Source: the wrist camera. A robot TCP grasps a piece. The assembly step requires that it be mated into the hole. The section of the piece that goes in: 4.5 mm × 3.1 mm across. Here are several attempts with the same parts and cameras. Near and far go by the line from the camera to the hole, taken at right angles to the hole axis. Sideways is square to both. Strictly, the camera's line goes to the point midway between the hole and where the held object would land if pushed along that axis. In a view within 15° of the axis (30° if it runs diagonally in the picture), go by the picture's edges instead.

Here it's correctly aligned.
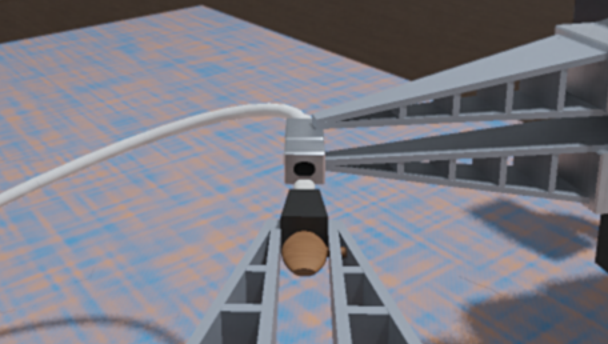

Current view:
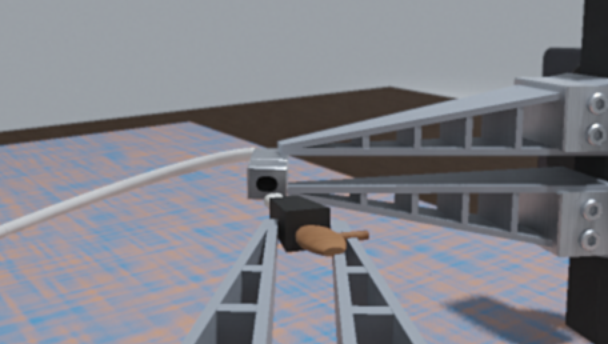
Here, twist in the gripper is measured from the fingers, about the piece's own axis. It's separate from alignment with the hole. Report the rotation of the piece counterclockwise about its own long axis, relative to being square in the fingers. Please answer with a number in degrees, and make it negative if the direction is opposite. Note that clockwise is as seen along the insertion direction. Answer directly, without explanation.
0
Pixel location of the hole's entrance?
(266,184)

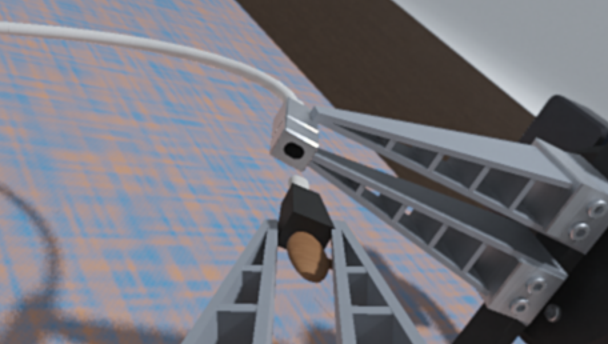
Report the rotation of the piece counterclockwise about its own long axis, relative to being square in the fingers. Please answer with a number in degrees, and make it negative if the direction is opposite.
-26
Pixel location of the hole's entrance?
(293,150)

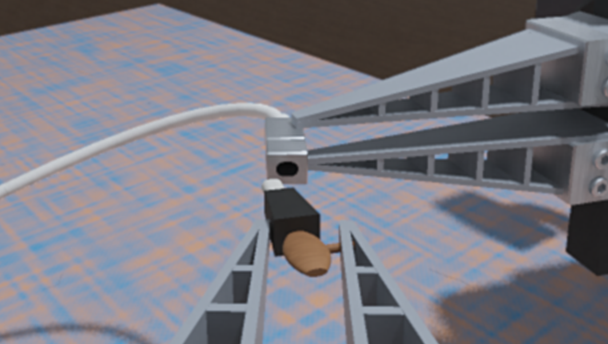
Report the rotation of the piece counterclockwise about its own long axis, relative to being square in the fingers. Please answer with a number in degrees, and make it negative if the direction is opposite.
0
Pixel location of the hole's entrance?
(287,169)

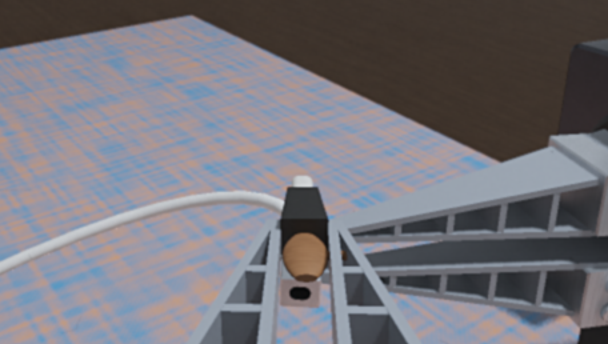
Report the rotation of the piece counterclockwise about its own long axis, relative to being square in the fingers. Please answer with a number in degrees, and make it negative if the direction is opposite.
0
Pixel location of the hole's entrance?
(300,293)

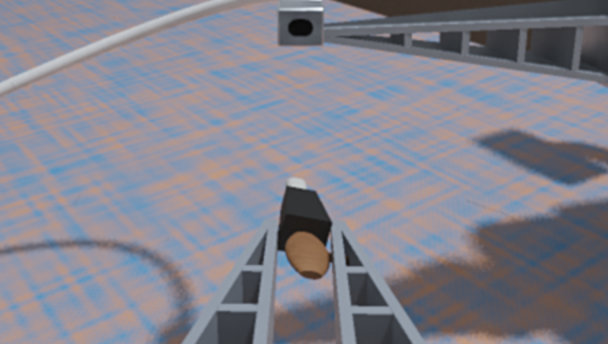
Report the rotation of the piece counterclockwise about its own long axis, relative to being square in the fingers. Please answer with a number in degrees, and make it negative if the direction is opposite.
-13
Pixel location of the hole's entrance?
(300,27)

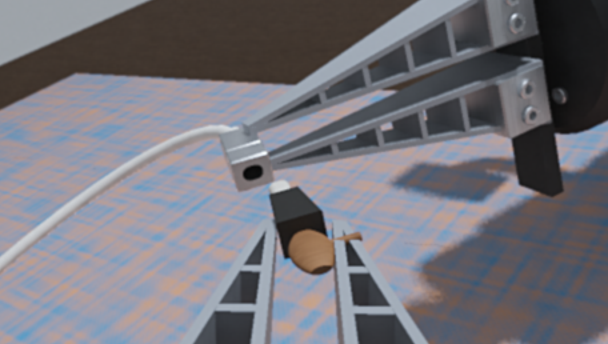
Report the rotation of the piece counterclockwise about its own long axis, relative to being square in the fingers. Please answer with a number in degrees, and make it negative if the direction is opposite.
+11
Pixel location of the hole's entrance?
(253,172)

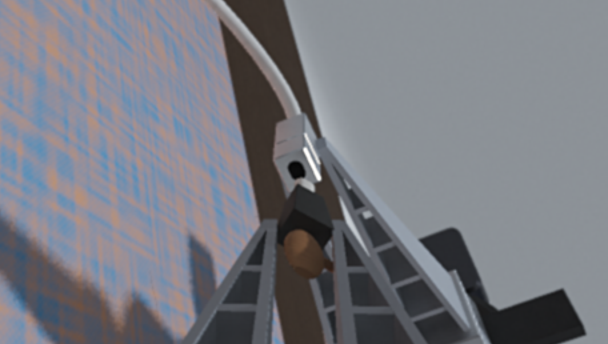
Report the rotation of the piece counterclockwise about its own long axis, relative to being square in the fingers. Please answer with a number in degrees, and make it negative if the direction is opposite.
-30
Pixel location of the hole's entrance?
(296,170)
